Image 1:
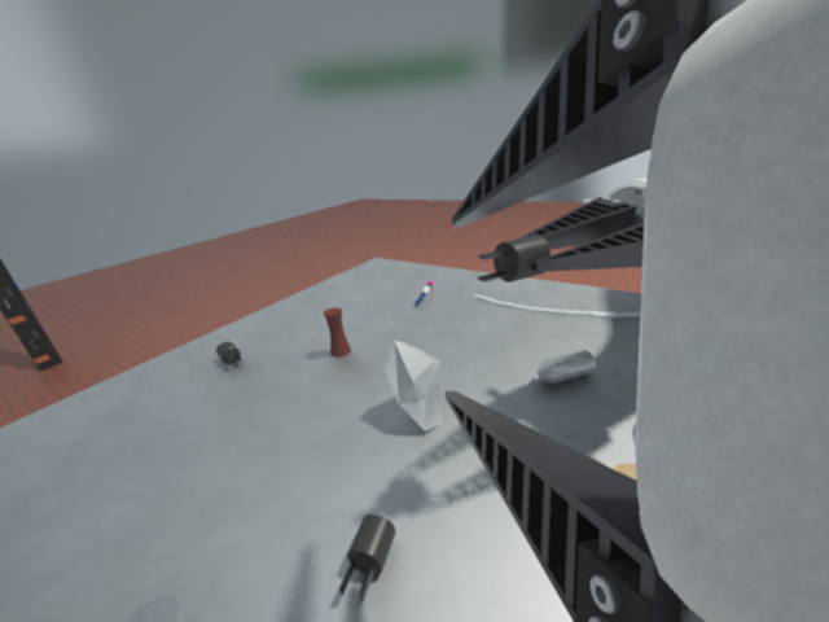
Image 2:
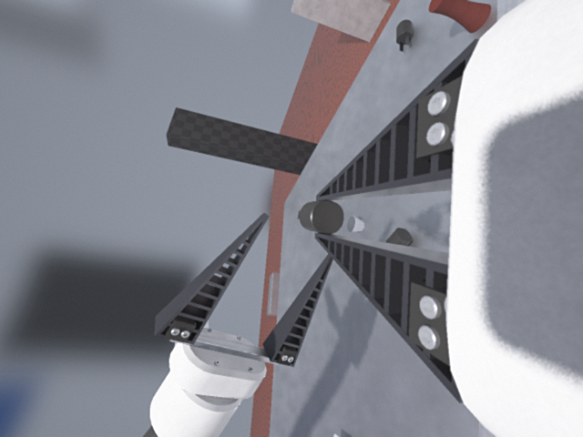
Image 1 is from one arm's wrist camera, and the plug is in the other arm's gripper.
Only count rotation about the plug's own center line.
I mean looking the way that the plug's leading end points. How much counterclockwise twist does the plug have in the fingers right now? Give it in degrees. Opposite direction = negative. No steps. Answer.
-8
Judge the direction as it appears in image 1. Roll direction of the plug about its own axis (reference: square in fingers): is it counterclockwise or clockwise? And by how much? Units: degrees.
8° counterclockwise
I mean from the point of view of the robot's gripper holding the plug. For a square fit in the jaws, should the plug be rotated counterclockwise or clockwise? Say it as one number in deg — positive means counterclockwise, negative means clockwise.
8
